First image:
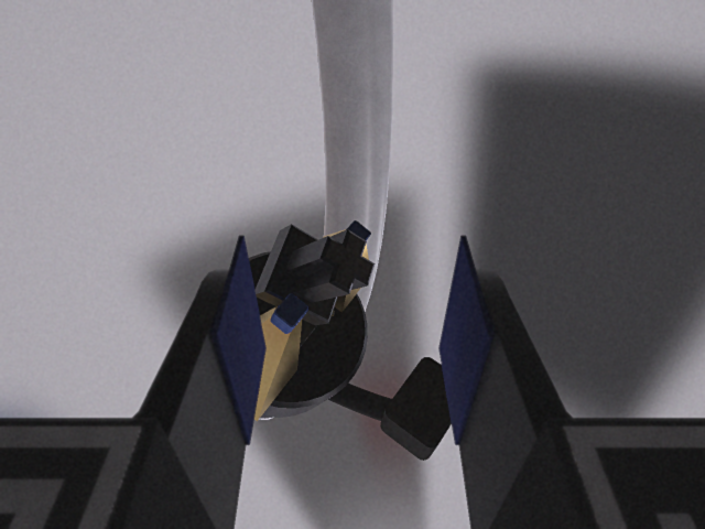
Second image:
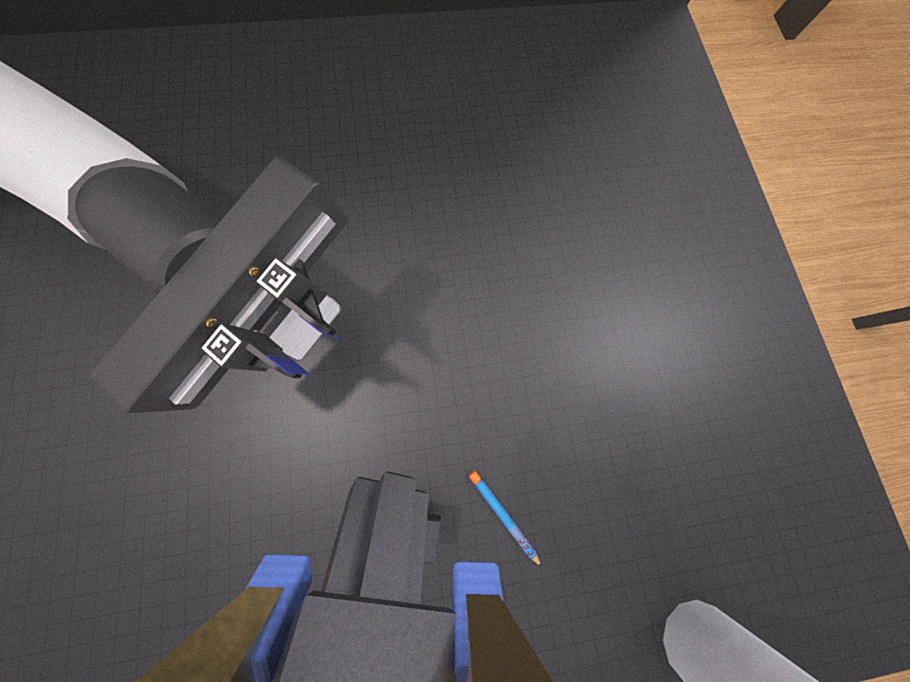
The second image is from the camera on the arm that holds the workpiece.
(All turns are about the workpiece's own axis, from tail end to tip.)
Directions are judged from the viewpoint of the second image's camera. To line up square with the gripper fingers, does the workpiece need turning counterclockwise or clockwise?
Counterclockwise
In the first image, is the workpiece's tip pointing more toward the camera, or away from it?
Toward
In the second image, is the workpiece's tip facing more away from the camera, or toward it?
Away
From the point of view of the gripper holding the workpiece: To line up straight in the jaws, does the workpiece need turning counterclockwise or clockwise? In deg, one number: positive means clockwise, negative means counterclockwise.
-20
